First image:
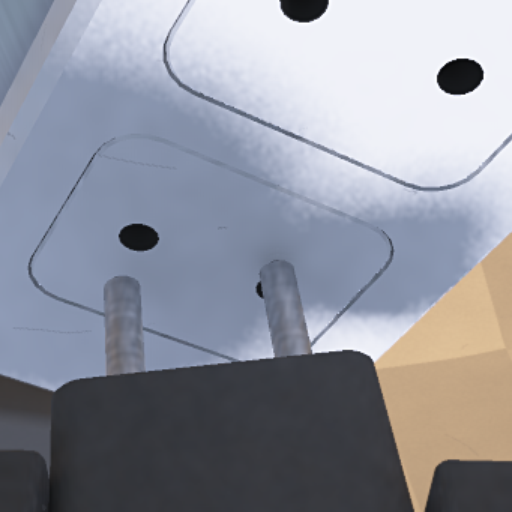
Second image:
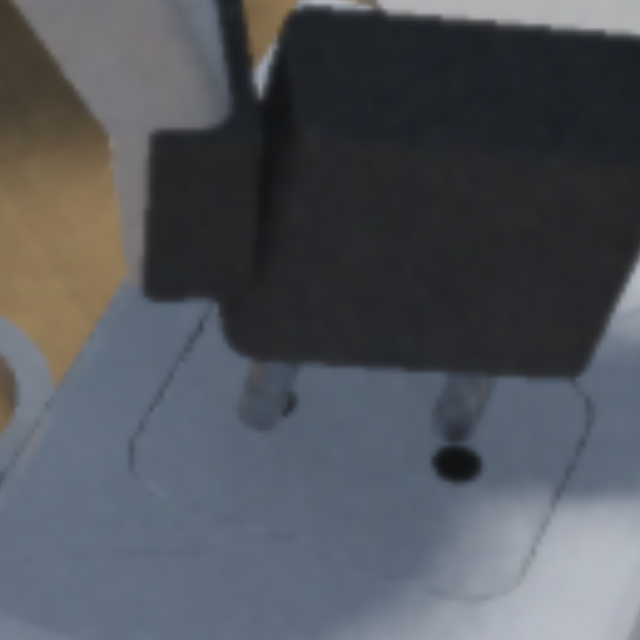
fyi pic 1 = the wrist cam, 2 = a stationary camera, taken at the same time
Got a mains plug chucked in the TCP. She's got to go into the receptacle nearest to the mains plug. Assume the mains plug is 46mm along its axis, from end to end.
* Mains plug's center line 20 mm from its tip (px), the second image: (409, 284)
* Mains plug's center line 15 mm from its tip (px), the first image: (213, 386)
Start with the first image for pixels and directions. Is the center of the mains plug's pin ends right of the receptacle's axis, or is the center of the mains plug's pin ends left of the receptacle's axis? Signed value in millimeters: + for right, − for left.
-1
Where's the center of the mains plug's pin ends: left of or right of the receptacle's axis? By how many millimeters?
1 mm left
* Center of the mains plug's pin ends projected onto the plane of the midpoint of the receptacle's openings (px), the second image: (353, 434)
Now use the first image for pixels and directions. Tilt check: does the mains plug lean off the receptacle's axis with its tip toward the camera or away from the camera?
Toward
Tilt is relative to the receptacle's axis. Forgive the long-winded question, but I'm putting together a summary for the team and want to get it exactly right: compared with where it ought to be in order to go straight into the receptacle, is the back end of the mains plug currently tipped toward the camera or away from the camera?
Away
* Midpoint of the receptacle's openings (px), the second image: (363, 431)
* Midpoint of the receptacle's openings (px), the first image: (208, 263)
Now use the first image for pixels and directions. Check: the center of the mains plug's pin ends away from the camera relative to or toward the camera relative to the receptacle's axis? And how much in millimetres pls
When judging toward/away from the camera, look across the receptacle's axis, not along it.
0 mm
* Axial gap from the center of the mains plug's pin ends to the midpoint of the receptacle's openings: 2 mm
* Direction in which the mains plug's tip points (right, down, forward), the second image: [-0.21, 0.57, 0.80]
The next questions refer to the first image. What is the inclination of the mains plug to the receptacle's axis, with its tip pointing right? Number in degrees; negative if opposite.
-8.4
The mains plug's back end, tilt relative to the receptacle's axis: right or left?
Right
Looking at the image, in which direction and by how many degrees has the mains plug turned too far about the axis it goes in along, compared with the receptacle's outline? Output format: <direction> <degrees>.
counterclockwise 28.3
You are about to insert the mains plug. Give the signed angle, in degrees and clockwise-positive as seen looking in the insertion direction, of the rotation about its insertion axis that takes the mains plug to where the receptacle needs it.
+28.3°
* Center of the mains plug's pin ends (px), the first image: (199, 276)
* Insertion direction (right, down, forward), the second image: [-0.06, 0.62, 0.78]
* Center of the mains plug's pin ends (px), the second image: (355, 421)
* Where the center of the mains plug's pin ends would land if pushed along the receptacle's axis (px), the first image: (200, 265)
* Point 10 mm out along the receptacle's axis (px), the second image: (374, 360)
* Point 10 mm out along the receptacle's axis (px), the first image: (205, 330)
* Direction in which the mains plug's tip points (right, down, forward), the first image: [-0.12, -0.65, 0.75]
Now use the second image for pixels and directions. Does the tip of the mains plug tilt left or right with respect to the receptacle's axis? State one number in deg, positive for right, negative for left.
-8.9
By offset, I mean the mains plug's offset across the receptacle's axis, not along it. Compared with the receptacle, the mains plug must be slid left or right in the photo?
Right
